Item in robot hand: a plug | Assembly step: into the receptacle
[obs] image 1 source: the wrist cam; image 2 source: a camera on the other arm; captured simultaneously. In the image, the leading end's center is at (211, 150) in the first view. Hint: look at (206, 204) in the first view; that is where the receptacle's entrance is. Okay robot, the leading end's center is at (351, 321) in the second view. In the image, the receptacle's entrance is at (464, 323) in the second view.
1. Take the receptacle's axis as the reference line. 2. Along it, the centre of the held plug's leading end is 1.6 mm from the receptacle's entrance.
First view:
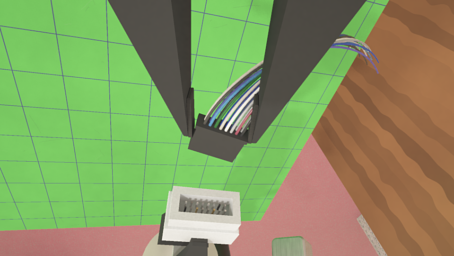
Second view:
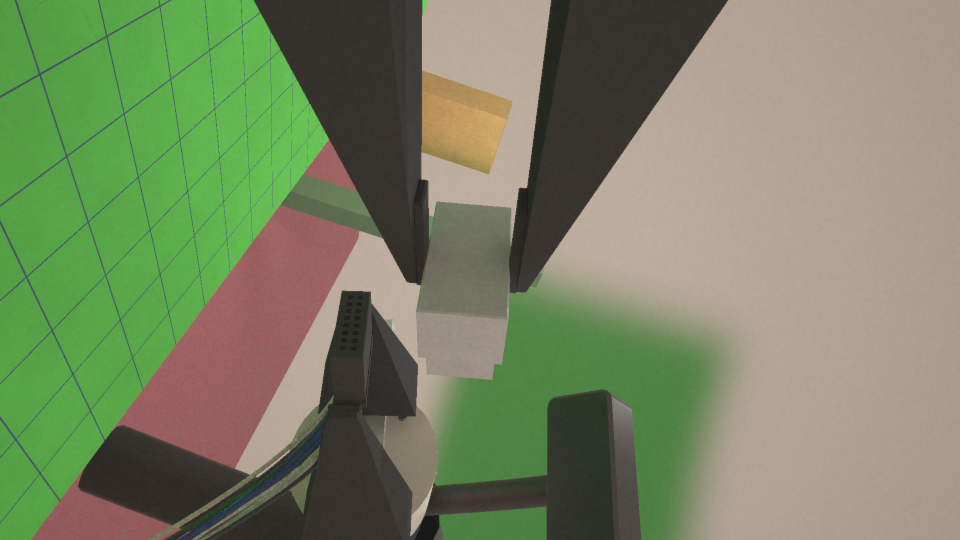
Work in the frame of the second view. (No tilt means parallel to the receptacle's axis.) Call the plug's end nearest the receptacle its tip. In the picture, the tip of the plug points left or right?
right

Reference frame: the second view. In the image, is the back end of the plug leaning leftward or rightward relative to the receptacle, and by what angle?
Leftward, 4°

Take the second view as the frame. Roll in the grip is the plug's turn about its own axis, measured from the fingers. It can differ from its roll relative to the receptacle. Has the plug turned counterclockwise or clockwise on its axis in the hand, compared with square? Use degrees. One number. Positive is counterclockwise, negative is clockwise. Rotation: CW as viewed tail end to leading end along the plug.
-1

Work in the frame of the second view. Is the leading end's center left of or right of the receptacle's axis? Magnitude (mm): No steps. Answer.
Left, 27 mm

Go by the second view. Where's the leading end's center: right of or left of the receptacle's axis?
Left

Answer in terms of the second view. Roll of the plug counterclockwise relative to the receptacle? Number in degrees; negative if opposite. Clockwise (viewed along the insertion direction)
-7

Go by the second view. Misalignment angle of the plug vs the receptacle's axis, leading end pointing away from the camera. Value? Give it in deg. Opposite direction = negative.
6

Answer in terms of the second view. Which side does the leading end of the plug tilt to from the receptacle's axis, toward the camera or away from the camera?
Away

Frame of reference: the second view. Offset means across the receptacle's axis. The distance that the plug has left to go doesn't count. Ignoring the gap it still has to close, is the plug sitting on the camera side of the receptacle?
No

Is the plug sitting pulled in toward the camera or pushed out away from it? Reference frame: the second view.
Pushed out away from the camera, 4 mm.
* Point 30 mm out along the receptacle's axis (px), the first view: (221, 170)
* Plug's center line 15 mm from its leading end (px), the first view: (221, 131)
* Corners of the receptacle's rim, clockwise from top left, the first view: (180, 193), (232, 198), (232, 216), (178, 211)
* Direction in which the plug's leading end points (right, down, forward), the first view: [-0.35, 0.63, 0.69]
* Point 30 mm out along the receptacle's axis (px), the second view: (461, 389)
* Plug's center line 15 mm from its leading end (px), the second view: (354, 362)
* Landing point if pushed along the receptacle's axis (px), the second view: (351, 317)
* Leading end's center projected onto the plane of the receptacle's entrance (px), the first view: (210, 152)
